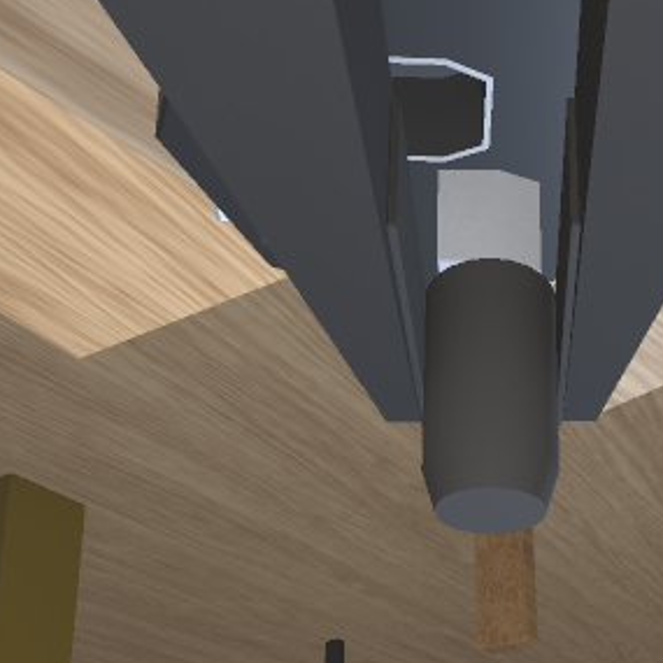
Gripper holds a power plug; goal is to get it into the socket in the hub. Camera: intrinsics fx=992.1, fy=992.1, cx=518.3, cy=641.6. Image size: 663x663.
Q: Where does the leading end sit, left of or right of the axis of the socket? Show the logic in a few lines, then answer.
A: Leading end at (490, 209), socket at (434, 112)
Gap along the axis ≈ 12.0 mm
Pushed straight in, it lands at (487, 142)
Its miss has a component of 52.6 px right
Scale that way ≈ 6.88 px/mm
Offset = 52.6 / 6.88 = 7.6 mm
Answer: Right
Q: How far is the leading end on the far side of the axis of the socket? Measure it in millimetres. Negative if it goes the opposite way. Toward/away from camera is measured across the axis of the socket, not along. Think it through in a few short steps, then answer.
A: Leading end at (490, 209), socket at (434, 112)
Gap along the axis ≈ 12.0 mm
Pushed straight in, it lands at (487, 142)
Its miss has a component of 30.2 px away from the camera
Scale that way ≈ 5.39 px/mm
Offset = 30.2 / 5.39 = 5.6 mm
Answer: 5.6
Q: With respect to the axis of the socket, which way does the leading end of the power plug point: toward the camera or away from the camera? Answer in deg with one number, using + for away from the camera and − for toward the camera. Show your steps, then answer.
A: If it were straight, the power plug would be seen about 50° from end-on
It's seen about 50° from end-on
Its rear end leans 50 - 50 = 0°
Answer: 0
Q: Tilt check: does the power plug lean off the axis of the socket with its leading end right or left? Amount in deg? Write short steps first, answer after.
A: Leading end at (490, 209)
30 mm back along its center line: (490, 392)
If it were straight, that would be at (497, 392)
The difference has a component of 6.9 px left
At about 7.35 px/mm, that's 6.9 / 7.35 = 0.9 mm
Its rear end leans asin(0.9 / 30) = 2° that way, so its leading end points right
Answer: 2° right
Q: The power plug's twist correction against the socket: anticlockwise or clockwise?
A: The twist correction is clockwise.
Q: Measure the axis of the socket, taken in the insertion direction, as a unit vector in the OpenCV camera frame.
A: [-0.04, -0.96, 0.29]
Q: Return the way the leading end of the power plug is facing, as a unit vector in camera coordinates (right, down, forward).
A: [-0.01, -0.96, 0.29]
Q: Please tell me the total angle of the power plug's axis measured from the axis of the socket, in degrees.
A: 2
